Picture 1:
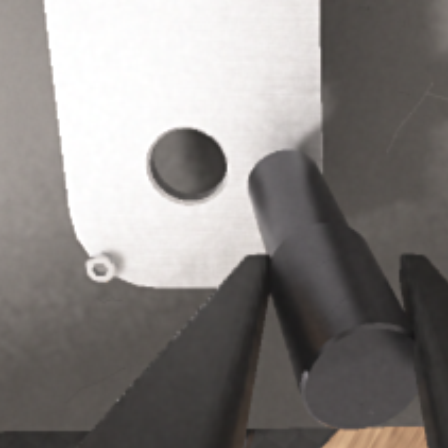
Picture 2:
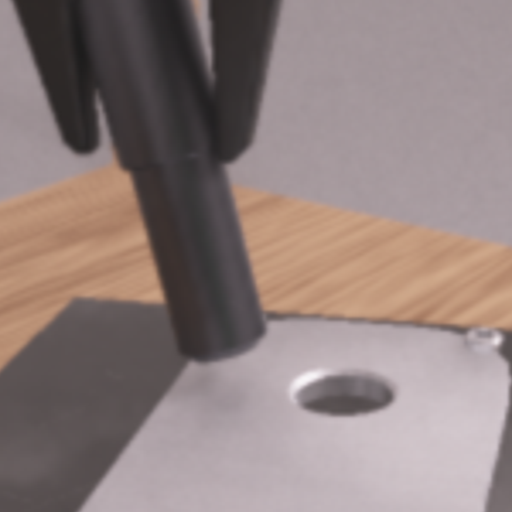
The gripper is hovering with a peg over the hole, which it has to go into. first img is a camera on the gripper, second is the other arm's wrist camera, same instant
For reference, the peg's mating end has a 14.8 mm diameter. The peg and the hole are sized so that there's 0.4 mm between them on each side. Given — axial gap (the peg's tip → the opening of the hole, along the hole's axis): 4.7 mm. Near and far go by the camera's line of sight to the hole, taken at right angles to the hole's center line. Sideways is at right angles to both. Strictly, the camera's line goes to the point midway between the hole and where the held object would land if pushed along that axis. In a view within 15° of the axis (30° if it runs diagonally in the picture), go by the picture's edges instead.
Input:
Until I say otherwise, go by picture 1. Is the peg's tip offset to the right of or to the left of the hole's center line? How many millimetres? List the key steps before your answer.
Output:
Tip at (282, 179), hole at (187, 166)
Gap along the axis ≈ 4.7 mm
Pushed straight in, it lands at (284, 171)
Its miss has a component of 92.6 px to the right
Scale that way ≈ 4.96 px/mm
Offset = 92.6 / 4.96 = 18.7 mm
Answer: 18.7 mm right
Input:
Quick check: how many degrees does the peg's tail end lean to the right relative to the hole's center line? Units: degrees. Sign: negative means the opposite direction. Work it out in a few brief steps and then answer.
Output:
Tip at (282, 179)
50 mm back along its center line: (350, 343)
If it were straight, that would be at (258, 316)
The difference has a component of 98.3 px to the right
At about 7.25 px/mm, that's 98.3 / 7.25 = 13.6 mm
Its tail end leans asin(13.6 / 50) = 16° that way, so its tip points to the left
Answer: 16
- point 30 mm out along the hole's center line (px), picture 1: (154, 230)
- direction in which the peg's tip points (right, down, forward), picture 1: [-0.25, -0.38, 0.89]
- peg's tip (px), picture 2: (225, 351)
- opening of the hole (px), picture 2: (343, 391)
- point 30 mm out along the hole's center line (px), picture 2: (343, 207)
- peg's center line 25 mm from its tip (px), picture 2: (185, 198)
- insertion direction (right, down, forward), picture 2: [0.03, 0.88, 0.47]
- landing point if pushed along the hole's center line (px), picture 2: (227, 377)
